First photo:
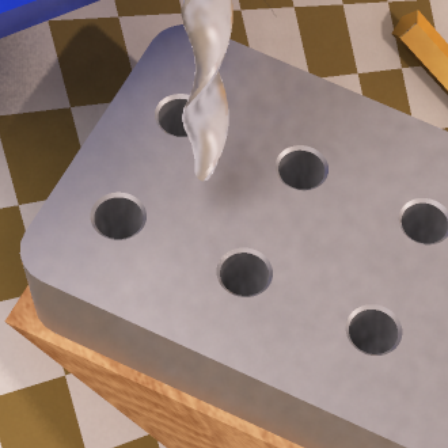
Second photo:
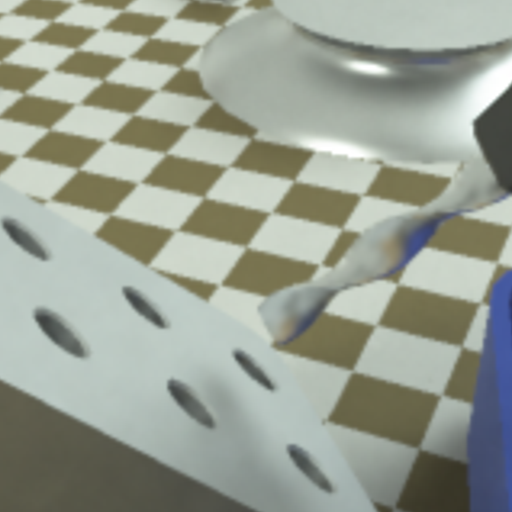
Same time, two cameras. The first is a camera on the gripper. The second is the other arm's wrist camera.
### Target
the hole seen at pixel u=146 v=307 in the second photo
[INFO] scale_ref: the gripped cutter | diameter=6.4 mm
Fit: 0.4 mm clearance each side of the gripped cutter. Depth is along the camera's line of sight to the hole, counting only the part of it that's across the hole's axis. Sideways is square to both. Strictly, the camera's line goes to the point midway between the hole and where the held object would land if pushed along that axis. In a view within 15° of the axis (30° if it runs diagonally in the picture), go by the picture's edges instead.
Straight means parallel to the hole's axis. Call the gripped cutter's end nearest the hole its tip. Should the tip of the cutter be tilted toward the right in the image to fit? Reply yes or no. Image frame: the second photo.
yes
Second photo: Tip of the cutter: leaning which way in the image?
Left
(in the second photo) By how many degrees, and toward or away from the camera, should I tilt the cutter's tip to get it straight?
6 degrees, toward the camera.
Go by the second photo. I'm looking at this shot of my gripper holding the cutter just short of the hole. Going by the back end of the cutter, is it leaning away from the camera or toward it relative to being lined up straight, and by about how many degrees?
Toward the camera, 6°
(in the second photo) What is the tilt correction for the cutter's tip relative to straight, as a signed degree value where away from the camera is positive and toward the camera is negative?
-6°
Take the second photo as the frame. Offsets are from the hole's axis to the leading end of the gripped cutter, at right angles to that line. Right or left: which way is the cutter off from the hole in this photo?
It's off to the right.
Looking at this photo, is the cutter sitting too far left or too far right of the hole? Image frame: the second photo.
It's sitting too far right.
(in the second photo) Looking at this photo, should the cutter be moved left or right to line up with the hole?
It should be moved left.
